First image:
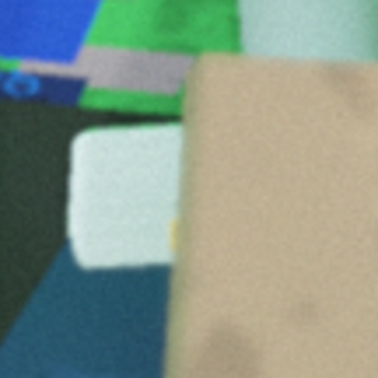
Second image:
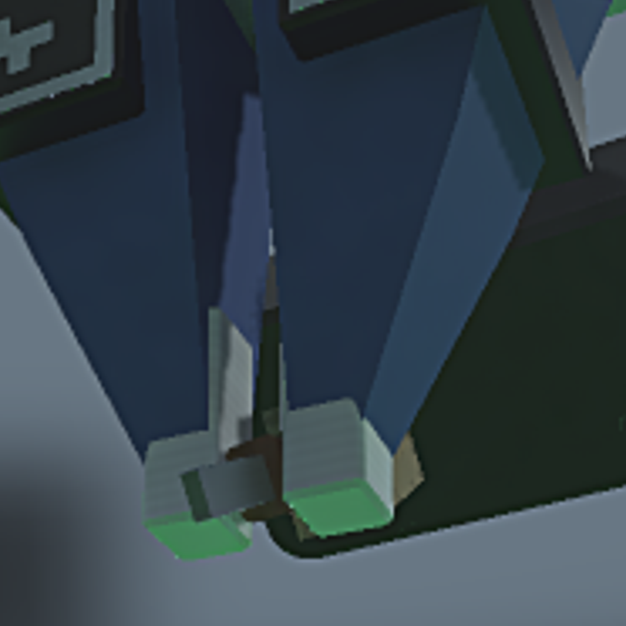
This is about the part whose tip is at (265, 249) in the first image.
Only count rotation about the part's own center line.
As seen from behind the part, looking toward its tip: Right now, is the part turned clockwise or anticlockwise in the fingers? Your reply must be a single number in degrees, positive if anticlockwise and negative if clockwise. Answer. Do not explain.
-6
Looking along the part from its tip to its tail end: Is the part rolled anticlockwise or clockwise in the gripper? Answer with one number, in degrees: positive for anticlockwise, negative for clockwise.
6
